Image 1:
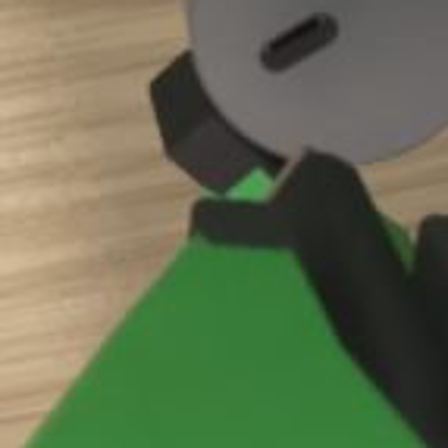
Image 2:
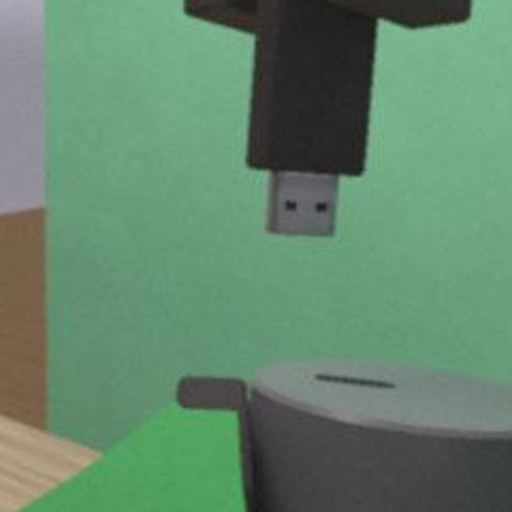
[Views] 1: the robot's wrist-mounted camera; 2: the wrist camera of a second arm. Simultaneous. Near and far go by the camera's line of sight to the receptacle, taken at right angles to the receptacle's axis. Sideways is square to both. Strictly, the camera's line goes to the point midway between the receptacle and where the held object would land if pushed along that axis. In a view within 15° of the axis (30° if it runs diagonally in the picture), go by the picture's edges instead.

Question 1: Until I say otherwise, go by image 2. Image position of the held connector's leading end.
[299, 234]
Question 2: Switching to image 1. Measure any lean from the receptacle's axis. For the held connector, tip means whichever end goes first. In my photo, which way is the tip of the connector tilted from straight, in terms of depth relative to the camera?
Toward the camera
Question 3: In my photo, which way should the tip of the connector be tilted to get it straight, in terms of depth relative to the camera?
Away from the camera
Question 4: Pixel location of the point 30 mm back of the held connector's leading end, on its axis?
[353, 347]
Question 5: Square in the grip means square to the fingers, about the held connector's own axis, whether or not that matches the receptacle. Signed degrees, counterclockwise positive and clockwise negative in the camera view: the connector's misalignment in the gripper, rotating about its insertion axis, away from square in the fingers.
-27.2°
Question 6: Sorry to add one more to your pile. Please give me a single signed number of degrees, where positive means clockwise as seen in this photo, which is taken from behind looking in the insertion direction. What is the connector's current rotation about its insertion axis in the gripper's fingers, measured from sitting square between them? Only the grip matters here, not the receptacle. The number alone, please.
27.2
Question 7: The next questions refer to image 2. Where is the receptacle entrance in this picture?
[354, 381]
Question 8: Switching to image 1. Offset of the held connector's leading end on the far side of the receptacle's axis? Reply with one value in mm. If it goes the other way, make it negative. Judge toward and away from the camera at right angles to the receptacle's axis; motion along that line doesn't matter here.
8
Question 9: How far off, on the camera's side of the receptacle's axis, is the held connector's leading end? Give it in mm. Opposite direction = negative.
-8
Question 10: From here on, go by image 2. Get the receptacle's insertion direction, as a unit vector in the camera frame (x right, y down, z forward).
[-0.09, 1.00, 0.03]
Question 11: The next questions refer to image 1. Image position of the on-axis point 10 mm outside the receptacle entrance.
[311, 69]
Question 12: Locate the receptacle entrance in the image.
[298, 43]
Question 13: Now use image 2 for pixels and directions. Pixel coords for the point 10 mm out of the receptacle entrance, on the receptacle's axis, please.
[362, 298]
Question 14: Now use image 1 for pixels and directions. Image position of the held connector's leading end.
[289, 177]
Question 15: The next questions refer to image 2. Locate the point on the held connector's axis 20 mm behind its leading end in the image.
[314, 55]
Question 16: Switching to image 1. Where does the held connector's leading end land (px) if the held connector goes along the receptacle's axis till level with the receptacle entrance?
[270, 119]
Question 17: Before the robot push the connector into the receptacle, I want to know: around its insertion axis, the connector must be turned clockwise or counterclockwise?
Clockwise
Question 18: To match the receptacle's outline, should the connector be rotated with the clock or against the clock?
with
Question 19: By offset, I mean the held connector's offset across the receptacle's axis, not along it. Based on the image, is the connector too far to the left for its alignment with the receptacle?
Yes
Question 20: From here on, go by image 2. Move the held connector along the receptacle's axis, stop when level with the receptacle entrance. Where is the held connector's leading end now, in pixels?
[286, 383]
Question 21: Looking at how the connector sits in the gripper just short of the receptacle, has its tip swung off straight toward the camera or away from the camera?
Its tip has swung 4.2° away from the camera.
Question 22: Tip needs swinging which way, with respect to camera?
Toward the camera.
